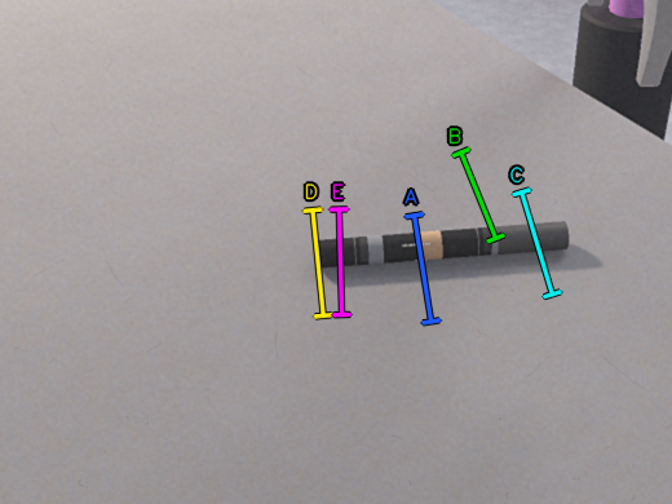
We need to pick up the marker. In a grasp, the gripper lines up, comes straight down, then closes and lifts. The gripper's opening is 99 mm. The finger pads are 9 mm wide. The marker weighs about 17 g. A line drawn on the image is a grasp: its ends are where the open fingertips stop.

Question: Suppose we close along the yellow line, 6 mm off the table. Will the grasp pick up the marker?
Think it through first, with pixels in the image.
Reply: Open fingertips: (312, 210) and (323, 315)
Way in: clear.
The fingers overlap it by 10 mm from their tips.
Width at the pads: 15 mm
Once gripped, the pads press on it head-on.
Weight: about 17 g
Center of mass: (443, 244), 70 mm horizontally from the middle of where it's gripped
The pads can hold that.
Answer: Yes
